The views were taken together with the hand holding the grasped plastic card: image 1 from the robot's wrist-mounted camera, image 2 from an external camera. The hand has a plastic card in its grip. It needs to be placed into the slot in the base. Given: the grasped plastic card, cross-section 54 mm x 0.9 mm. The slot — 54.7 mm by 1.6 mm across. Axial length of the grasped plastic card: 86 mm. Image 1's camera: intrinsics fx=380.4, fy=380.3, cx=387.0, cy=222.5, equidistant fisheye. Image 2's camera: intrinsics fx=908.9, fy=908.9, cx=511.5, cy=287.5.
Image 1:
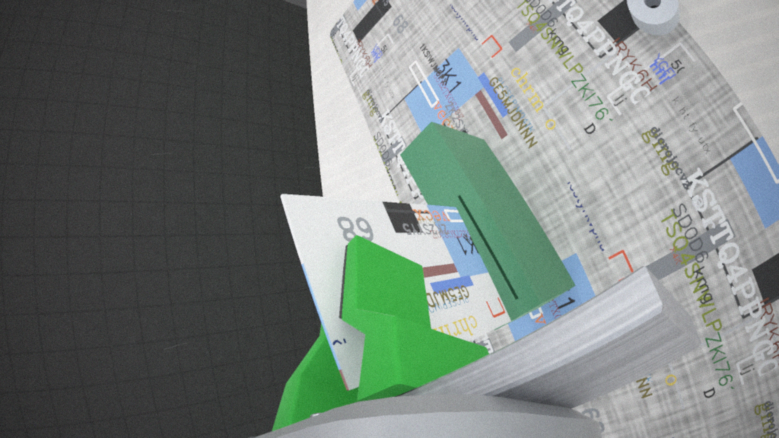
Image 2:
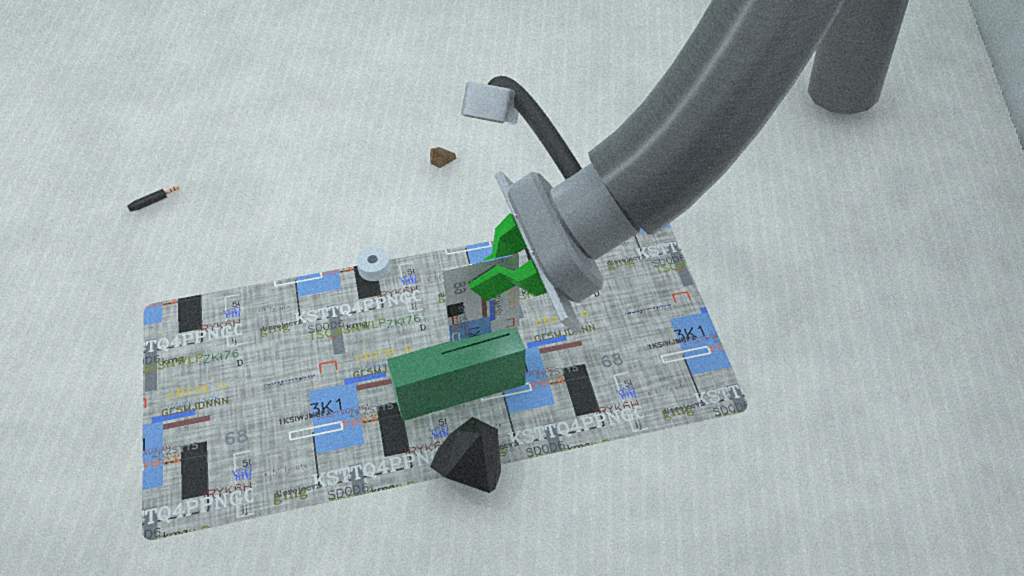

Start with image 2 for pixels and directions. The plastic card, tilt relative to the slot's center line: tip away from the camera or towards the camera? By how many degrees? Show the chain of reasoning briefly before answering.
If it were straight, the plastic card would be seen about 33° from end-on
It's seen about 35° from end-on
Its back end leans 35 - 33 = 2° away from the camera, so its tip points towards the camera
=> towards, 2 degrees

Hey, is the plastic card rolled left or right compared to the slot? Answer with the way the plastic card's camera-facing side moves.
left

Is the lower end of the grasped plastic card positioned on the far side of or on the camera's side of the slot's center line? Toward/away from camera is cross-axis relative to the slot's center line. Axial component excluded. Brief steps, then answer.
Image 2: tip at (485,333), slot at (475,343)
Image 1: tip at (482,262), slot at (487,245)
Let g be the gap along the axis, d the offset away from image 2's camera, and s the offset to the right in image 2
s ≈ 7.6 mm
In image 2 it looks 7.2 mm out along the axis: 0.54 g + 0.84 d - 0.01 s = 7.2
In image 1 it looks 2.5 mm out along the axis: 0.49 g - 0.85 d - 0.19 s = 2.5
Solving: g = 10.9 mm, d = 1.6 mm
=> far side

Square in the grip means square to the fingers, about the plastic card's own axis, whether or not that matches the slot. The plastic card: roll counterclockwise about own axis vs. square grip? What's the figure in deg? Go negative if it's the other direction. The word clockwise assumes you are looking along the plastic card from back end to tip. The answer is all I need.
-3
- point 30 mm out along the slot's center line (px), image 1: (448,249)
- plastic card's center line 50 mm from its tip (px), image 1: (404,274)
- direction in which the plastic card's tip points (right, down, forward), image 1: [0.68, 0.01, 0.73]
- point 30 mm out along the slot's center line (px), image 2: (474,321)
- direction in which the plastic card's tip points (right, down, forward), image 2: [0.01, 0.61, 0.79]
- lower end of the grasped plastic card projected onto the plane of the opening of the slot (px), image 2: (485,341)
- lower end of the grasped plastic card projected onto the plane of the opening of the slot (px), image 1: (494,260)

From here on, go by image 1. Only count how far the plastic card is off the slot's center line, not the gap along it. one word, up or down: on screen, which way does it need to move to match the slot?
up

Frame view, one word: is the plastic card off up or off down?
down
